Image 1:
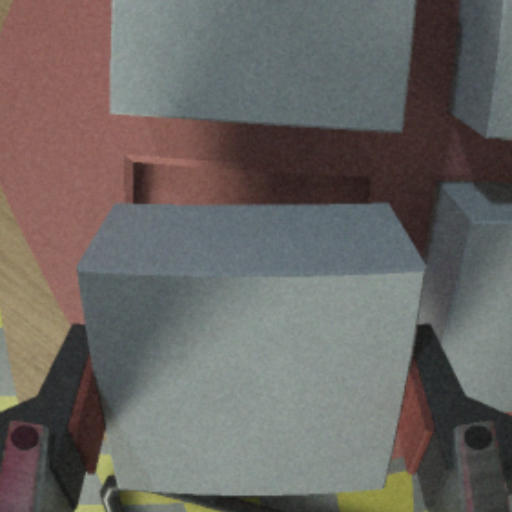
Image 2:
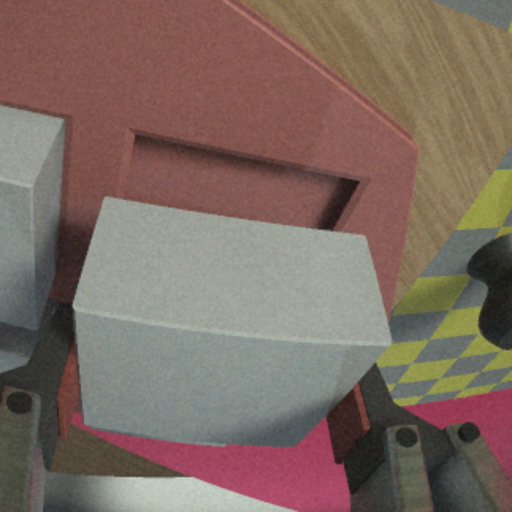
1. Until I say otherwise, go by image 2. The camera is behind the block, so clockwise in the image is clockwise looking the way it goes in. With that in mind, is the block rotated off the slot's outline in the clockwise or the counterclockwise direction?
It's rotated off in the counterclockwise direction.
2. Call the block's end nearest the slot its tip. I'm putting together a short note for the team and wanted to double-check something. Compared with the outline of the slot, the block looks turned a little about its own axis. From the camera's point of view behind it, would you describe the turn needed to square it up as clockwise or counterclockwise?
Clockwise
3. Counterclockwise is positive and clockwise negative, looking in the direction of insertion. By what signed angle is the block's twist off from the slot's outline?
+4°
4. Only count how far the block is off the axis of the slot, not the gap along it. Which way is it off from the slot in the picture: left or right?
Left
